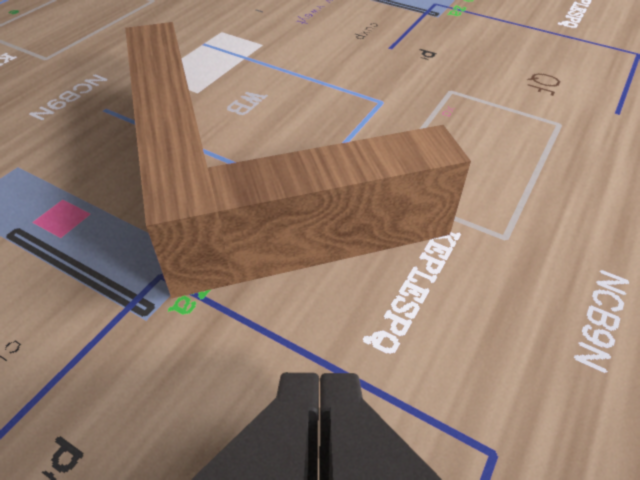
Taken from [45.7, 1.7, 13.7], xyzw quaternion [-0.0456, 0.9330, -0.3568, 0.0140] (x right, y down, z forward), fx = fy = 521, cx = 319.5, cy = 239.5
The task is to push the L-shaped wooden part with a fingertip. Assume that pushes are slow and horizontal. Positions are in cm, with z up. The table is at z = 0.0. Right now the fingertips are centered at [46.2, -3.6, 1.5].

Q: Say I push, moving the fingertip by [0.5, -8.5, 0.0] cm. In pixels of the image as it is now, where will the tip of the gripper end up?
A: [327, 176]

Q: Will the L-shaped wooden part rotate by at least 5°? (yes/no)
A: yes

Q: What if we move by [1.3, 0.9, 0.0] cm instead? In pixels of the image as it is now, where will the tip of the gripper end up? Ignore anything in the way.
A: [258, 444]
